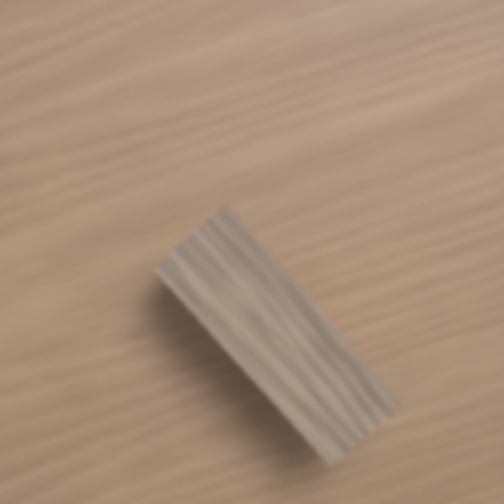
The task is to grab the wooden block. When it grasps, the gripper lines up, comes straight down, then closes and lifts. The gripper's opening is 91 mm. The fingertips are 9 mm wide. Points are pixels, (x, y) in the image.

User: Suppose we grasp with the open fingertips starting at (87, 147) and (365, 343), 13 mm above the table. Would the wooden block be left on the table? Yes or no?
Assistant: Yes
